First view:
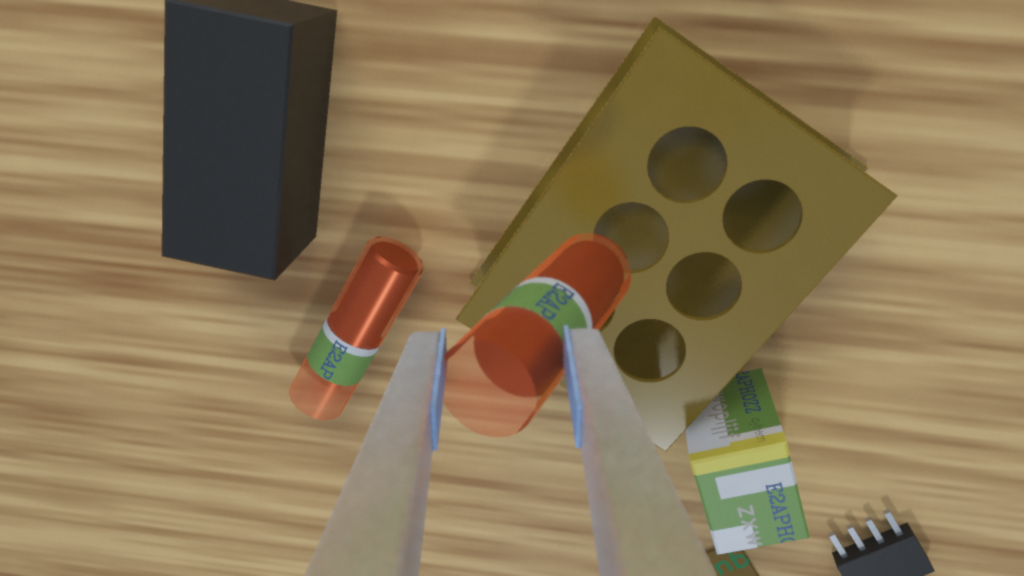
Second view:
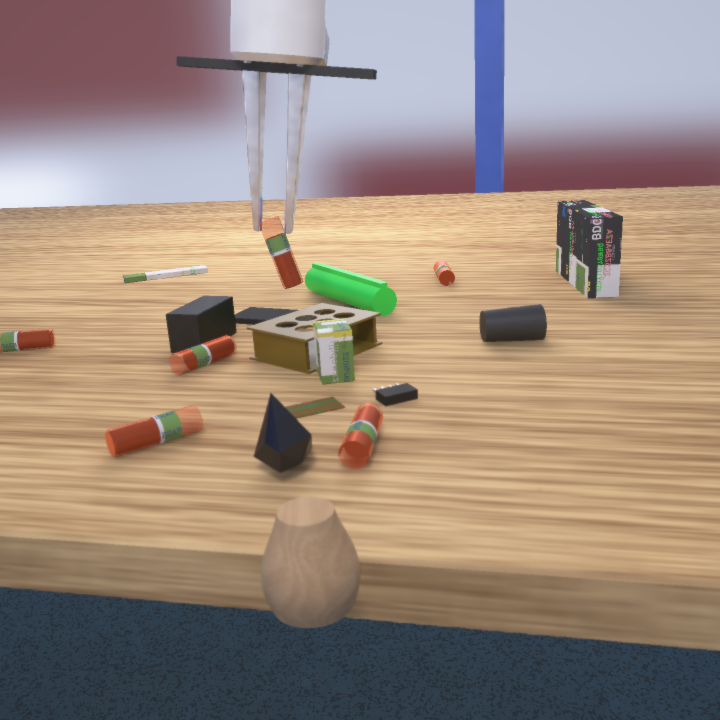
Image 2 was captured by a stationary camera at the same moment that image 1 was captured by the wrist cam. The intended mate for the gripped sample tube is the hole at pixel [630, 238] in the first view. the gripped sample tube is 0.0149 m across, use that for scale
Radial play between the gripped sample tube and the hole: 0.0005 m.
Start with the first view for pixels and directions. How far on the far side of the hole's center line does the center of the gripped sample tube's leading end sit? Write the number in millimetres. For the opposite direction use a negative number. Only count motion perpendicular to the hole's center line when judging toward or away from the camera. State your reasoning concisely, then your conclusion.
The first view: tip at (593, 270), hole at (630, 238)
The second view: tip at (293, 285), hole at (306, 318)
Let g be the gap along the axis, d the offset away from the first view's camera, and s the offset to the right in the first view
s ≈ -7.3 mm
In the first view it looks 5.3 mm out along the axis: 0.34 g + 0.94 d + 0.06 s = 5.3
In the second view it looks 23.6 mm out along the axis: 0.97 g - 0.26 d - 0.04 s = 23.6
Solving: g = 23.4 mm, d = -2.4 mm
=> -2.4
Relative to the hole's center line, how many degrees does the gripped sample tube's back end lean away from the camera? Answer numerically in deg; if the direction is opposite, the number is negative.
-1
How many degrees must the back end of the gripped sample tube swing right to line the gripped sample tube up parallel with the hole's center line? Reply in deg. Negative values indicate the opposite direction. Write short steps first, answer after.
Tip at (593, 270)
30 mm back along its center line: (534, 335)
If it were straight, that would be at (589, 342)
The difference has a component of 55.7 px left
At about 6.49 px/mm, that's 55.7 / 6.49 = 8.6 mm
Its back end leans asin(8.6 / 30) = 17° that way, so its tip points right
=> 17
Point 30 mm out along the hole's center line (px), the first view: (634, 295)
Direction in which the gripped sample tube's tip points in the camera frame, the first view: [0.39, -0.36, 0.85]
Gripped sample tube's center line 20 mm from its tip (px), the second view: (283, 258)
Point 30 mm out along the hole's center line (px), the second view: (302, 276)
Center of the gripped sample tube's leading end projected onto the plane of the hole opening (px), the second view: (296, 317)
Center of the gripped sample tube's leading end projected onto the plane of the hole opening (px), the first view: (595, 228)
